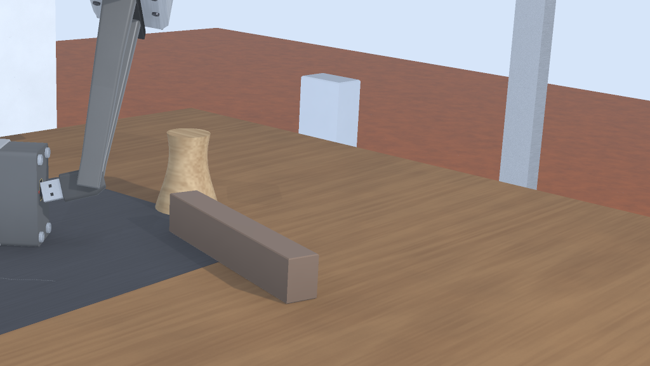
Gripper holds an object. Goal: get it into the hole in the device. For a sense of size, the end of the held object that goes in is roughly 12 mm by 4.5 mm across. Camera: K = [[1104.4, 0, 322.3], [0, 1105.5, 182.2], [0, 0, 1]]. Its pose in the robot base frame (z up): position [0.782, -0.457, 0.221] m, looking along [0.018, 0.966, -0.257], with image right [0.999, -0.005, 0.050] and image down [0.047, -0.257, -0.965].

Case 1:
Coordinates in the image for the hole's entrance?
[40, 189]
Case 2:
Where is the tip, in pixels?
[42, 192]
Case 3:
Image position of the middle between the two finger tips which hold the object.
[89, 187]
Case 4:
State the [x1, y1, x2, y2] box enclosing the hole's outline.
[39, 178, 42, 200]
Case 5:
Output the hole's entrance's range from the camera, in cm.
69.8 cm
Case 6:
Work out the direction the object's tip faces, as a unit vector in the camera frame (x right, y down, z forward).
[-0.97, 0.22, -0.14]
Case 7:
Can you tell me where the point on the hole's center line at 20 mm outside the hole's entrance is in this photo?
[73, 191]
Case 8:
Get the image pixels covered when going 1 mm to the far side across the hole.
0.4
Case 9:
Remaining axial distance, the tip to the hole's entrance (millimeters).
1.9 mm
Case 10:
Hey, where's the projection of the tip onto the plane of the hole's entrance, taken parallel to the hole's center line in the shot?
[39, 192]
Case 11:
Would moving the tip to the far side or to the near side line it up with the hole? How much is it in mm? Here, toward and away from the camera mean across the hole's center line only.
Can't tell exactly from this view: somewhere between 0.0 mm and 12.0 mm to the far side. I'd look again from closer, or from another side.
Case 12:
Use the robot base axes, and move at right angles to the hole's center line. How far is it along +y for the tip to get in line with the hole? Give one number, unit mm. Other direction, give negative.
+5.0
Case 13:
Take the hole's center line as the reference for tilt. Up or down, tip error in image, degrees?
Down 15°
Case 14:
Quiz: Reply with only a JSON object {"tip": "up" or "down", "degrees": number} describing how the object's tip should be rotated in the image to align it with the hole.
{"tip": "up", "degrees": 15}
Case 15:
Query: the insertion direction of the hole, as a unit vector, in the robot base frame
[-1.00, 0.00, 0.00]
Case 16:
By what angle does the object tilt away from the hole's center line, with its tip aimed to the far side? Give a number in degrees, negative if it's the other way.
-7
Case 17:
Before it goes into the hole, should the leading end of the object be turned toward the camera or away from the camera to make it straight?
away
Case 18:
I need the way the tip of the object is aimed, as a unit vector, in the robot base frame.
[-0.96, -0.19, -0.22]
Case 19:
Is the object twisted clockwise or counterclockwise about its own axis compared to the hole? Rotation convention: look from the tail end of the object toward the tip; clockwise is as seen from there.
clockwise
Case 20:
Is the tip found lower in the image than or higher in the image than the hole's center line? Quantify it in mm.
1.7 mm lower
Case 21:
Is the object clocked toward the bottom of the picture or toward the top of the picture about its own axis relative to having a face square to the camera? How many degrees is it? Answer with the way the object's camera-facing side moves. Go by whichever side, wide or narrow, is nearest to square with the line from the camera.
9° up
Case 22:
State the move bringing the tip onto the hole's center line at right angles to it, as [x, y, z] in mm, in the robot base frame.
[0.0, 5.0, 0.4]
